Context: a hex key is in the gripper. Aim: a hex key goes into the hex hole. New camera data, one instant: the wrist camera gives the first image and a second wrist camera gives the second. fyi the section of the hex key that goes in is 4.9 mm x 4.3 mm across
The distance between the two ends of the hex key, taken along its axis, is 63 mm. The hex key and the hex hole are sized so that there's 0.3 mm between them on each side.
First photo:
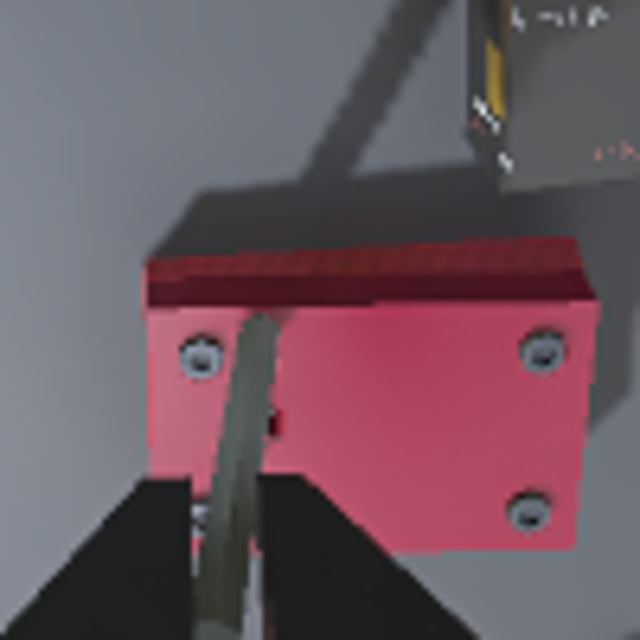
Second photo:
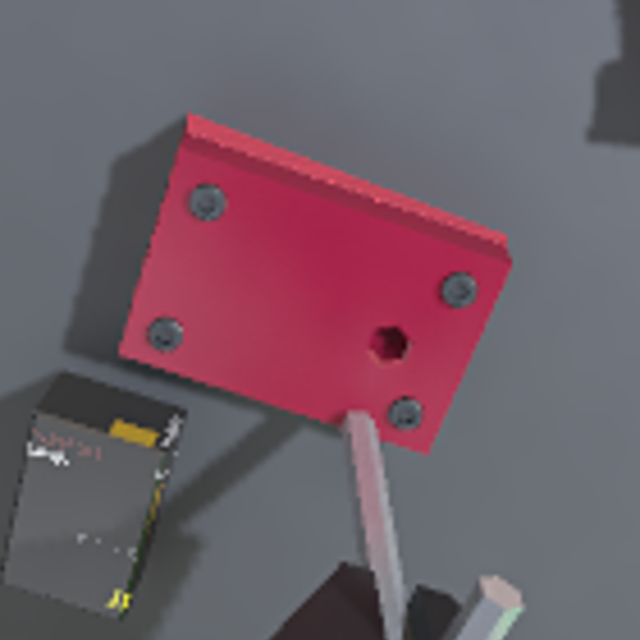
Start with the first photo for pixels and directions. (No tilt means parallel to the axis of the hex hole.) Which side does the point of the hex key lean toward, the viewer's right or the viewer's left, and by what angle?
The viewer's right, 6.0°
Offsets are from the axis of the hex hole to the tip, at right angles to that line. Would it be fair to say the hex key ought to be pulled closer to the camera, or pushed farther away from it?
pushed
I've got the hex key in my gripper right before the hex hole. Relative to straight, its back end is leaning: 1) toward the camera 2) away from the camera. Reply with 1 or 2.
1
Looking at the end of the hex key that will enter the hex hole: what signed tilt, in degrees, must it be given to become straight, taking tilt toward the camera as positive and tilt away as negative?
4.1°
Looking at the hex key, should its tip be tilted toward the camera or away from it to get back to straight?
toward
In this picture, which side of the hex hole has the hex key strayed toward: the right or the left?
It has strayed toward the right.
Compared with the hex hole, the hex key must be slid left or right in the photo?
Left
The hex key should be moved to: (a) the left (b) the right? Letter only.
a
